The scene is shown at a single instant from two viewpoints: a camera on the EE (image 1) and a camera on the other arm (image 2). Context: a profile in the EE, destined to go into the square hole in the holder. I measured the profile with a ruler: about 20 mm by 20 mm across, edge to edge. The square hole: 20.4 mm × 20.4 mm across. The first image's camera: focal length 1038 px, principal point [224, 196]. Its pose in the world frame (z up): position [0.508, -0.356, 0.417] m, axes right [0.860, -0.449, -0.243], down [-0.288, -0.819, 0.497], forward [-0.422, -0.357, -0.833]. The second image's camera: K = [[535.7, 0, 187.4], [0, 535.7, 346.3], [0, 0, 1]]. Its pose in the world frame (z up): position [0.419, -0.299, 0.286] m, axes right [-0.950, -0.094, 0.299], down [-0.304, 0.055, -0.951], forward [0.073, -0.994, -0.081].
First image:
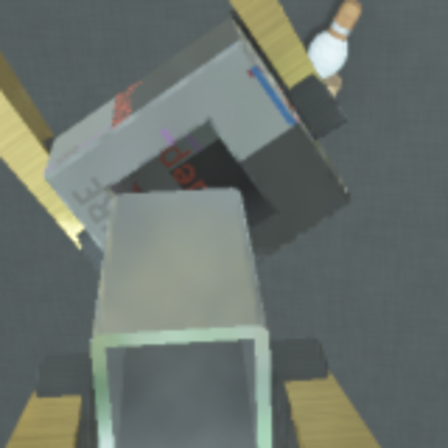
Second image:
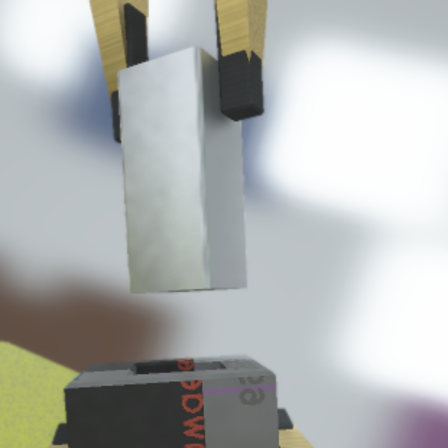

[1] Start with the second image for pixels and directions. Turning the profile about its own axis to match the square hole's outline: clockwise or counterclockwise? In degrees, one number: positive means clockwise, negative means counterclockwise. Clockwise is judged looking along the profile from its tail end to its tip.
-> -32
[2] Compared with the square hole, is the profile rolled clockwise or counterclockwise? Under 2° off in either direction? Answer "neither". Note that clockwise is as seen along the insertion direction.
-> Clockwise
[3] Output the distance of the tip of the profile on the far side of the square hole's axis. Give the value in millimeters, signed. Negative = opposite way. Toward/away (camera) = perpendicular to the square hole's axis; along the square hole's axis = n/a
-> 0.3
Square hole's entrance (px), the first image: [193, 201]
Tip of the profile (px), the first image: [179, 251]
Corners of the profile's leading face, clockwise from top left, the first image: [110, 194], [241, 187], [245, 305], [119, 312]
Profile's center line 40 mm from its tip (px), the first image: [183, 381]
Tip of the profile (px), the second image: [190, 290]
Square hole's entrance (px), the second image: [179, 365]
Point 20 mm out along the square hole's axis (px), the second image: [173, 276]
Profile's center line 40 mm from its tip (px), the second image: [181, 104]
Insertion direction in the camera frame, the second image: [0.06, 0.99, 0.08]
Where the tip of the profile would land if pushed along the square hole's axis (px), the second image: [194, 364]
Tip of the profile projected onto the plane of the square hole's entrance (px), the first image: [177, 213]
